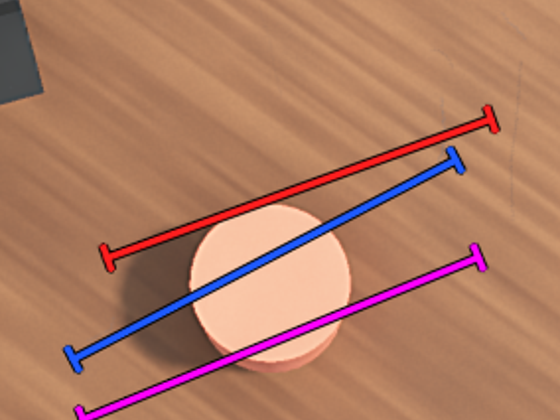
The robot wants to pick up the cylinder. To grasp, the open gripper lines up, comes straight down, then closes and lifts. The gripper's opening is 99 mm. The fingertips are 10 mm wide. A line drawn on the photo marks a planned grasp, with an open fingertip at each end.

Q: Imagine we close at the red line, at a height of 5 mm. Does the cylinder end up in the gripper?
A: No
